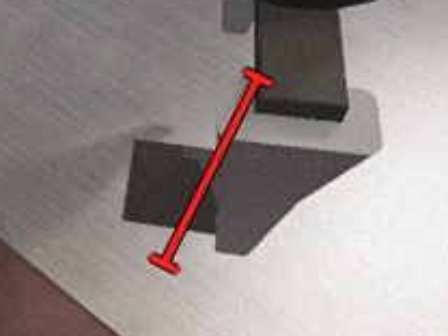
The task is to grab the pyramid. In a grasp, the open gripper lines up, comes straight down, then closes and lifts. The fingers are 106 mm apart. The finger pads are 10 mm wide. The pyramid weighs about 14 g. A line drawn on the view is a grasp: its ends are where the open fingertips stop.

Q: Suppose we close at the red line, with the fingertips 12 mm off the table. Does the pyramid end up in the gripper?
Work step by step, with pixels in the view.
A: Open fingertips: (164, 263) and (258, 77)
Way in: clear.
The fingers overlap it by 10 mm from their tips.
They meet a corner or a slope.
That's too steep for friction to hold.
Answer: No
